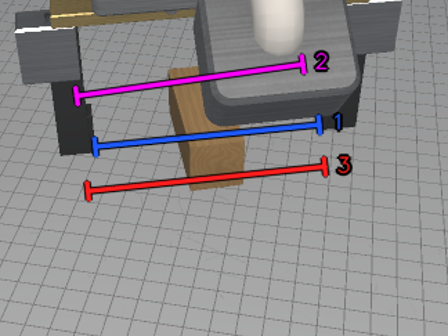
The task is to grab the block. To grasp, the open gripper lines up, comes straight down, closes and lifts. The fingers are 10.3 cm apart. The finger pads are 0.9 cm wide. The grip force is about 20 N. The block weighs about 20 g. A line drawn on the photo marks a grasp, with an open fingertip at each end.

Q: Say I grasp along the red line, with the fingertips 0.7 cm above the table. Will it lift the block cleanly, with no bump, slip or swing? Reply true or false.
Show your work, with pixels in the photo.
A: Open fingertips: (87, 191) and (324, 166)
Way in: clear.
The fingers overlap it by 1.8 cm from their tips.
Width at the pads: 2.3 cm
Once gripped, the pads press on it head-on.
Weight: about 20 g
Center of mass: (204, 124), 2.9 cm horizontally from the middle of where it's gripped
The pads can hold that.
Answer: true
